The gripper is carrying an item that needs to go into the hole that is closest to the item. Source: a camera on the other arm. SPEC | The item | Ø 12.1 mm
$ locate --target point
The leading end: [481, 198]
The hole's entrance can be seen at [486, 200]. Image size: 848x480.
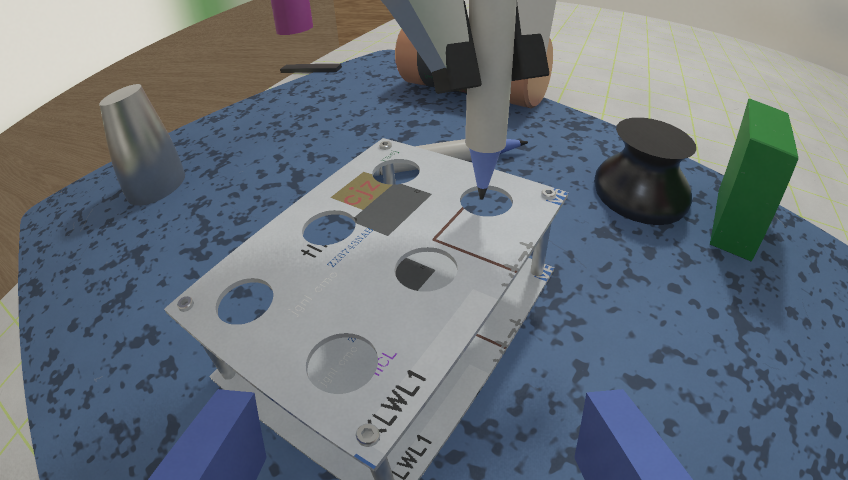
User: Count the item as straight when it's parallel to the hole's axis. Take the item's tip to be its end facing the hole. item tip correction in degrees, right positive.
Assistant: 1.9
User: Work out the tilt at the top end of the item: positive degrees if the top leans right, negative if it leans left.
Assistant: +1.9°
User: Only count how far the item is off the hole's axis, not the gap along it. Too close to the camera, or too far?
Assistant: Too close.
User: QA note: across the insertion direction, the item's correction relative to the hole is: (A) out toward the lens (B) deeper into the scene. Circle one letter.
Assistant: B
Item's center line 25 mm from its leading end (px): [486, 129]
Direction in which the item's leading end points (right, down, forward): [0.02, 0.75, 0.66]
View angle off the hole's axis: 54.0 deg
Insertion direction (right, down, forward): [0.05, 0.75, 0.66]
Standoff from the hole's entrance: 0.35 cm
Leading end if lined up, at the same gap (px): [486, 191]
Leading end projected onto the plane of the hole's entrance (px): [481, 207]
